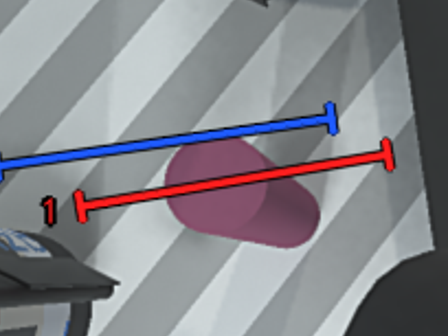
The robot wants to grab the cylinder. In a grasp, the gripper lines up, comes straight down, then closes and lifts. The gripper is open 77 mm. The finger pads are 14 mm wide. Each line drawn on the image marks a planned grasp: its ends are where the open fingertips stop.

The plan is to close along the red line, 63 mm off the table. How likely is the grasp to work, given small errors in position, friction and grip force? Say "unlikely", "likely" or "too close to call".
likely
